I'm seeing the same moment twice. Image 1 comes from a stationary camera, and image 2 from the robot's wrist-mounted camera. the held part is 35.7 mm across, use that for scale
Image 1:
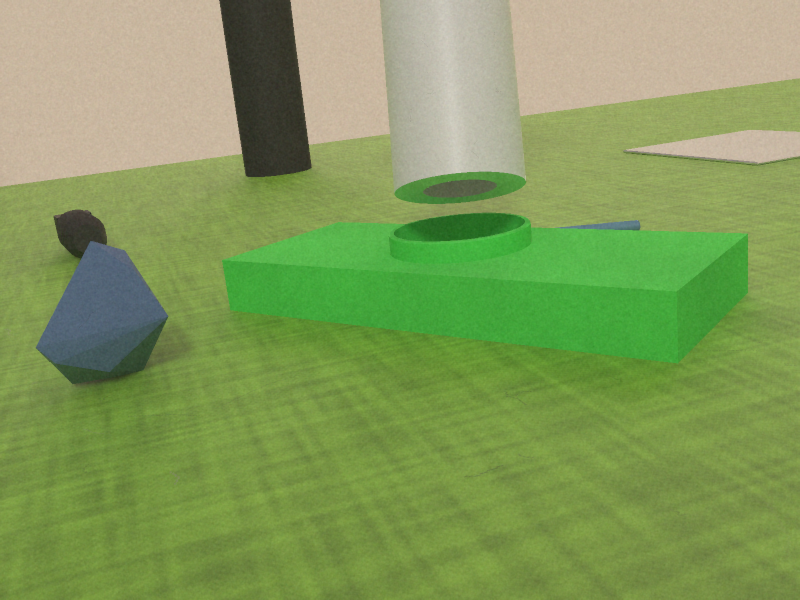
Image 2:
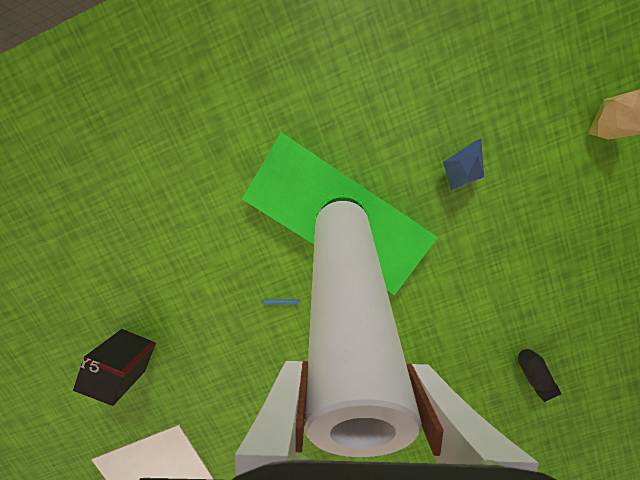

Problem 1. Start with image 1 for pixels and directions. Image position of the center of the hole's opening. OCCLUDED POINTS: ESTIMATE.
(458, 226)
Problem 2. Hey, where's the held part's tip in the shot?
(459, 188)
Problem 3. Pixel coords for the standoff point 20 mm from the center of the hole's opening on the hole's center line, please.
(452, 153)
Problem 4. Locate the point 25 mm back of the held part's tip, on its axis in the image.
(452, 99)
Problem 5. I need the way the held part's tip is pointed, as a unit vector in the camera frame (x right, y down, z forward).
[0.07, 0.99, -0.10]
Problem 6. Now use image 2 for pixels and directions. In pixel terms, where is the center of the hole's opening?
(342, 222)
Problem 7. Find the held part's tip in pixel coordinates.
(341, 225)
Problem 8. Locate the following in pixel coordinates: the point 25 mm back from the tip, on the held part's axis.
(343, 246)
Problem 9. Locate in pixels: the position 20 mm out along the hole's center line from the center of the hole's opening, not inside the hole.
(344, 227)
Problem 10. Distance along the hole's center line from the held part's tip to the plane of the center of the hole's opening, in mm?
10 mm
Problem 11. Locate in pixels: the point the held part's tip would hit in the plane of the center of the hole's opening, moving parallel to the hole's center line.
(340, 222)
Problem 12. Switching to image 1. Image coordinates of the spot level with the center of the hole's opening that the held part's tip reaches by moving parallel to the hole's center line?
(463, 226)
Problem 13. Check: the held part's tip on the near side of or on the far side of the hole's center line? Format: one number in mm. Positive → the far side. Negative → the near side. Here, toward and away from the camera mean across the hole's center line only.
0
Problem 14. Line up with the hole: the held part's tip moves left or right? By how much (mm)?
1 mm left
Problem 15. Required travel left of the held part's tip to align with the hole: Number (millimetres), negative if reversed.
1
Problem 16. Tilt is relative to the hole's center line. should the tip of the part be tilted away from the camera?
yes
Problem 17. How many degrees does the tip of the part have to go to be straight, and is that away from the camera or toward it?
21°, away from the camera
